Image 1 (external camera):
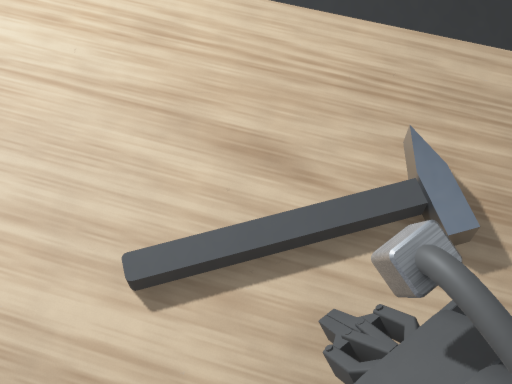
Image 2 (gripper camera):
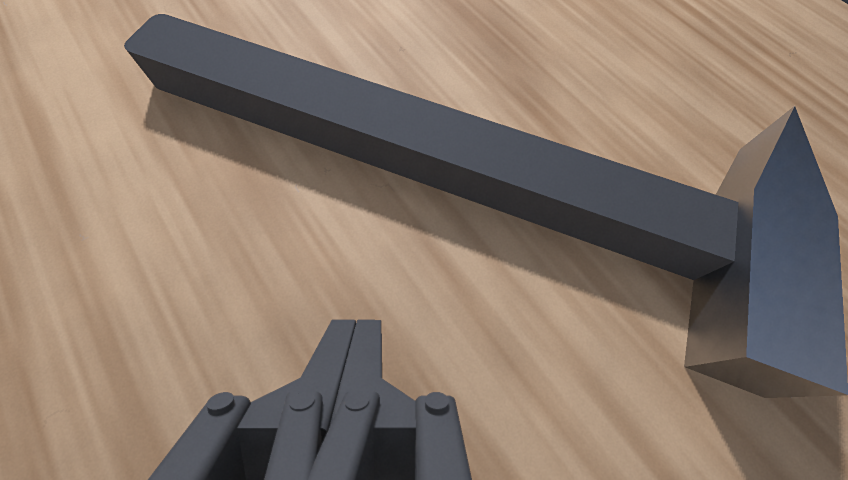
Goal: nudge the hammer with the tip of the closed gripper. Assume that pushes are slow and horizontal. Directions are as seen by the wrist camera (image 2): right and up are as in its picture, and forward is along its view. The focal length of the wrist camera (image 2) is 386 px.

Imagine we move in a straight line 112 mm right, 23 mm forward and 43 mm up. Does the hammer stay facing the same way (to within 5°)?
No

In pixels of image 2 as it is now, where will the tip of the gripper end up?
[697, 200]

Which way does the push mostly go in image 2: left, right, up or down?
right

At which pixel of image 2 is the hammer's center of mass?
[707, 242]
